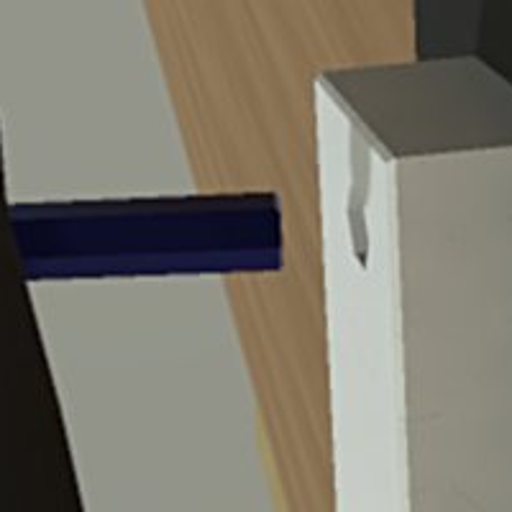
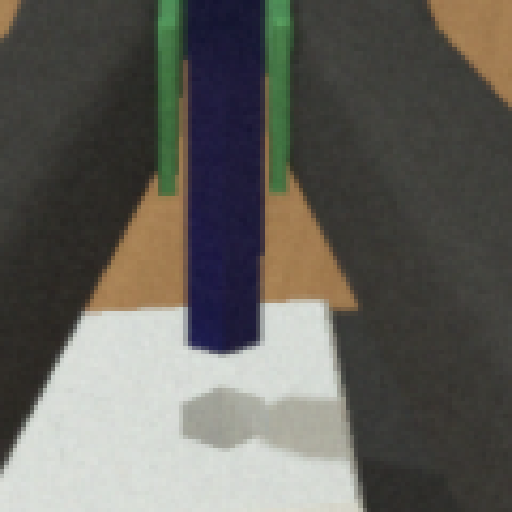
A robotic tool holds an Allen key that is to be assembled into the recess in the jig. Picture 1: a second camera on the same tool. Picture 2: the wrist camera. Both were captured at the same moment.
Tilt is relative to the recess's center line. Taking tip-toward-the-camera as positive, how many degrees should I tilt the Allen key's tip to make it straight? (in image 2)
-9 degrees
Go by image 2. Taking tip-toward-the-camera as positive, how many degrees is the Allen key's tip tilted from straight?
9 degrees
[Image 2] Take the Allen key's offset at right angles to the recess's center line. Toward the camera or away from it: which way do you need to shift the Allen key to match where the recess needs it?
Toward
